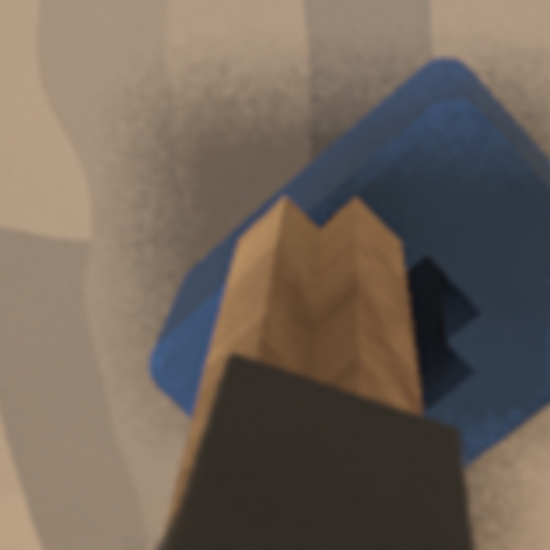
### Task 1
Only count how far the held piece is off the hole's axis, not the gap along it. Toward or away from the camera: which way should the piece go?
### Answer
Away from the camera
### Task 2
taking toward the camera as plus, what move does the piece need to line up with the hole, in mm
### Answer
-9.0 mm
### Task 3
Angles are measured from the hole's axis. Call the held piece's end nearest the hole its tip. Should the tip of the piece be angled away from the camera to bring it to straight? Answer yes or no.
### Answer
no
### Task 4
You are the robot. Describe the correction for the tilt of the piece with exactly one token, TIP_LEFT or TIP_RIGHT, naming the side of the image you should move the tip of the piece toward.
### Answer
TIP_RIGHT
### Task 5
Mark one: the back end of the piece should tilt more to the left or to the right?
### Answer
left
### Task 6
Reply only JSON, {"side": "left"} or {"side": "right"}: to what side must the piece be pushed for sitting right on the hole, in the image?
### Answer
{"side": "right"}
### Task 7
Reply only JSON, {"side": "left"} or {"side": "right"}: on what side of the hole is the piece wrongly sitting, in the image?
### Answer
{"side": "left"}
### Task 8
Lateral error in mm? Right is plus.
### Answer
-8.8 mm
